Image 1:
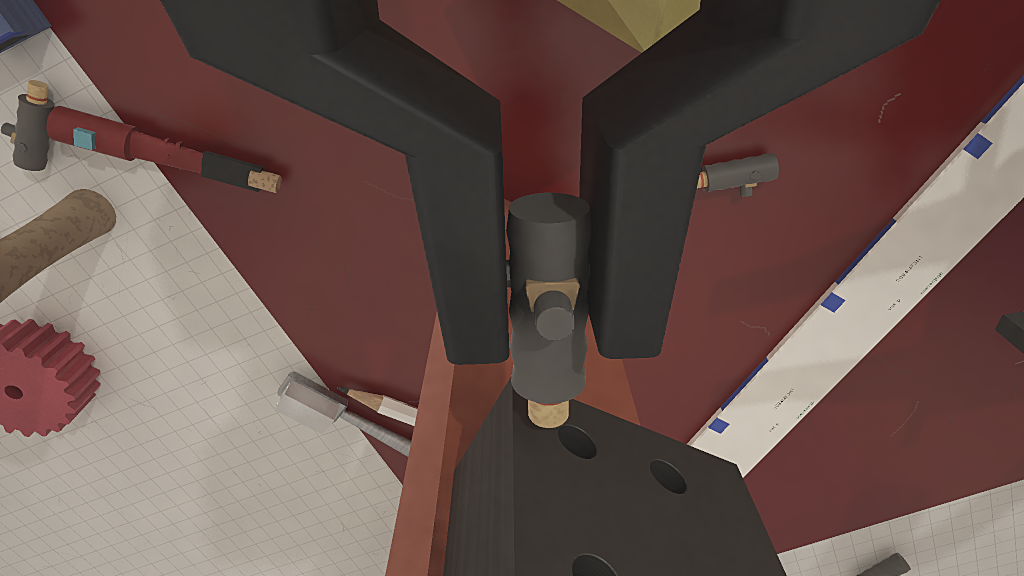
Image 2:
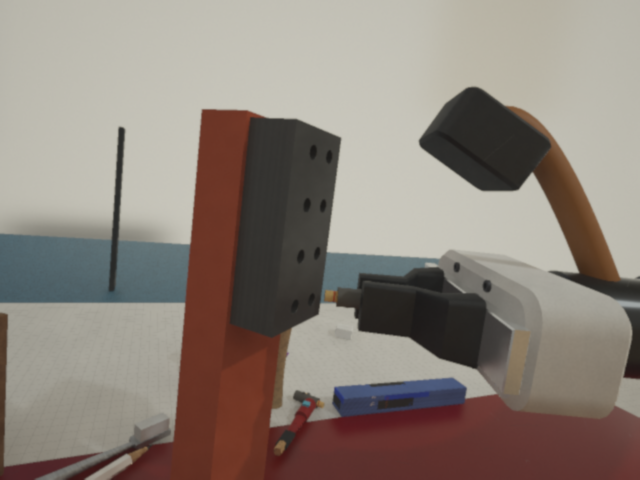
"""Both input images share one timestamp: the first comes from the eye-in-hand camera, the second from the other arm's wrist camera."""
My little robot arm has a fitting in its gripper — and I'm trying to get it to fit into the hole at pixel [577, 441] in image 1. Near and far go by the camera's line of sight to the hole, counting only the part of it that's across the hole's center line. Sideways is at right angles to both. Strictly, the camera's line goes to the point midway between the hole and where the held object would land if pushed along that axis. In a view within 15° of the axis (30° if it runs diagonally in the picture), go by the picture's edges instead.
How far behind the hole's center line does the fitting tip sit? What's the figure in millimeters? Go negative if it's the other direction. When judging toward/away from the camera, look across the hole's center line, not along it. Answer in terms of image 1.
-4.0
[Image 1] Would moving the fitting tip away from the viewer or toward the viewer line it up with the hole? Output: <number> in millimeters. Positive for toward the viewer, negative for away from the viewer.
-4.0
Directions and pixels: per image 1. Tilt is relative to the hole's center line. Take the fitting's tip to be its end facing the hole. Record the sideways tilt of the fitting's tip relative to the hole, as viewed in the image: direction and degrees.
Right, 24°
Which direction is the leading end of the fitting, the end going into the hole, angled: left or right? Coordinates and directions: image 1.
right
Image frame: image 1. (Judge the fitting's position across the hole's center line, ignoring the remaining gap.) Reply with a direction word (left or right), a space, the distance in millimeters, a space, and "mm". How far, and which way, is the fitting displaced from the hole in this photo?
left 4.9 mm
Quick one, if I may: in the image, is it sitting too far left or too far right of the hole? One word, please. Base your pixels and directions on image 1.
left
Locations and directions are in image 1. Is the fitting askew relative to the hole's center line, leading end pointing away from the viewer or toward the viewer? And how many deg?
Away, 14°
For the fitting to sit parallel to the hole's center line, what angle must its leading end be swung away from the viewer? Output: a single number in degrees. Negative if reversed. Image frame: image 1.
-14
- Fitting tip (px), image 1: (548, 414)
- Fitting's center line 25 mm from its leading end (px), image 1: (549, 231)
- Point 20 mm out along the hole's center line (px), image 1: (660, 323)
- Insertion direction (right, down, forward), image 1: [-0.44, 0.79, 0.42]
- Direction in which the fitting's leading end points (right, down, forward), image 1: [0.03, 0.87, 0.49]
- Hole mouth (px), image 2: (311, 299)
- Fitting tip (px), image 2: (324, 295)
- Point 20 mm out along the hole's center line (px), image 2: (354, 311)
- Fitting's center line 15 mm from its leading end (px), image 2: (358, 299)
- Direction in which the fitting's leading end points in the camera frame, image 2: [-0.99, -0.10, -0.01]
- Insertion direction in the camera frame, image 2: [-0.88, -0.16, 0.45]
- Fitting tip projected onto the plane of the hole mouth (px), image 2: (318, 294)
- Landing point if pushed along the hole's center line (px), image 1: (536, 432)
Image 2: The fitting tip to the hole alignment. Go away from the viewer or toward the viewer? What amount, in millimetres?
Toward, 5.4 mm
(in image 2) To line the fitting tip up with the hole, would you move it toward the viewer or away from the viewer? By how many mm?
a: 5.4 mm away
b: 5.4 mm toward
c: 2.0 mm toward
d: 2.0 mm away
b
